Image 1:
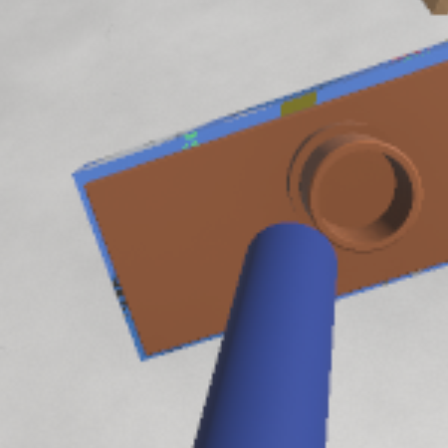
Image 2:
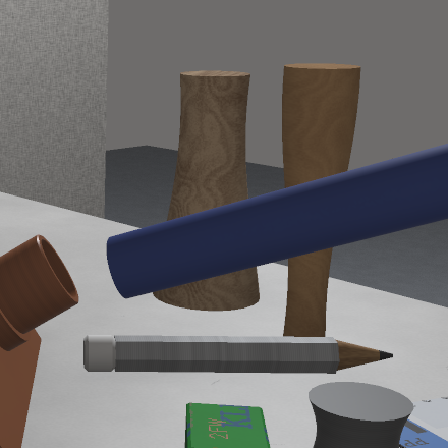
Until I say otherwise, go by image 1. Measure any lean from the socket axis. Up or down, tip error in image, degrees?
Up 15°

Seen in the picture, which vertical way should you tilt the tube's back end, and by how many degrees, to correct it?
Up, 15°

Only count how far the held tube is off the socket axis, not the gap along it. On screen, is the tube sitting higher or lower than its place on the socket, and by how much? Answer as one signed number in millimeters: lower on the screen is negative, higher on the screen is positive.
-9 mm

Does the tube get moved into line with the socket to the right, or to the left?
right

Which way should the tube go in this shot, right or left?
It should go right.

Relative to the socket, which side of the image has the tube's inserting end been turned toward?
Right

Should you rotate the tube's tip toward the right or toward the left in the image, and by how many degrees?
Toward the left, 9°
